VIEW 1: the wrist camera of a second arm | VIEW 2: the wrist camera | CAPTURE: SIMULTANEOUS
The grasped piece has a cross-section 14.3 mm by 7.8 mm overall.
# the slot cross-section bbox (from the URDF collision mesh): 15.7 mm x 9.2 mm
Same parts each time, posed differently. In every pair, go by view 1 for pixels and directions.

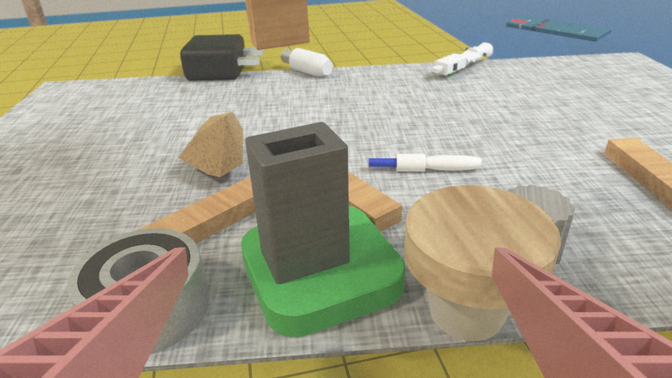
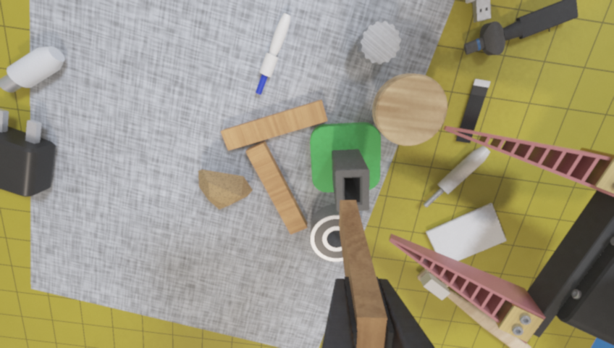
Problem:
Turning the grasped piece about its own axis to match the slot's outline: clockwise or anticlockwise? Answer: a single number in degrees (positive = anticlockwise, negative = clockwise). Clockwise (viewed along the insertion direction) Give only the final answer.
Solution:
3
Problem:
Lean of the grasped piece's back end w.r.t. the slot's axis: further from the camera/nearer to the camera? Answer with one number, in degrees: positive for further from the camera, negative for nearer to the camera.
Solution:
0
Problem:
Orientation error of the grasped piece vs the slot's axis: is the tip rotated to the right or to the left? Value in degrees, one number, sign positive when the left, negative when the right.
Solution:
-1
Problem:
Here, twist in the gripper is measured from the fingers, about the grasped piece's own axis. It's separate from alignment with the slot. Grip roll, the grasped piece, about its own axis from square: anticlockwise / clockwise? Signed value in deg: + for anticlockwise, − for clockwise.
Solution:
0
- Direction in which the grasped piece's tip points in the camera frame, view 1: [0.04, 0.84, 0.54]

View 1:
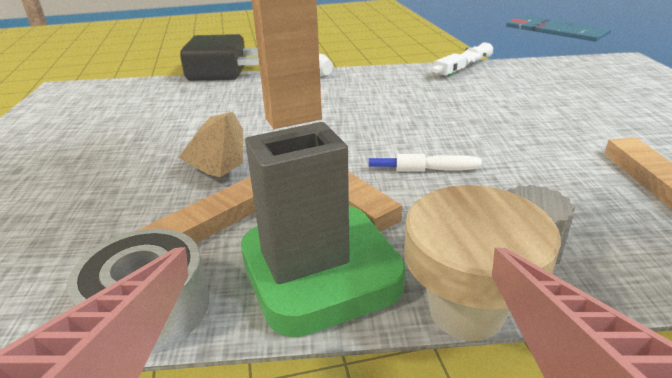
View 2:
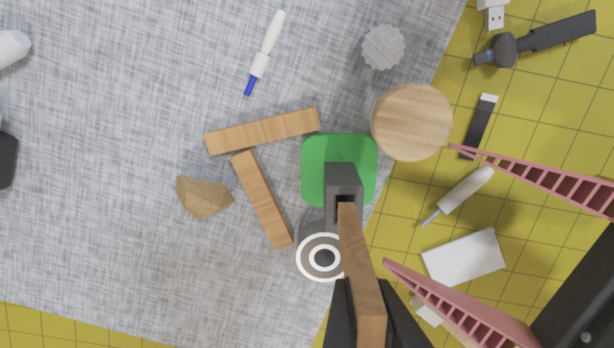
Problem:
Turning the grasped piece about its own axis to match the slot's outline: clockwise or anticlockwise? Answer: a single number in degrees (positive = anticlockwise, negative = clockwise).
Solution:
0
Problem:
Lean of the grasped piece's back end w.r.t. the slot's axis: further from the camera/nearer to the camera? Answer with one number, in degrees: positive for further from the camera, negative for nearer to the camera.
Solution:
0
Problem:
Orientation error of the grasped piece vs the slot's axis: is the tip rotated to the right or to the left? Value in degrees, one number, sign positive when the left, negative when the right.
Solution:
0
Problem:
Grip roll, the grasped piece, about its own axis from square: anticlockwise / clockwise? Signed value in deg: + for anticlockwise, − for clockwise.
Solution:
0
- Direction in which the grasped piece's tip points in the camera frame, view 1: [0.03, 0.84, 0.54]
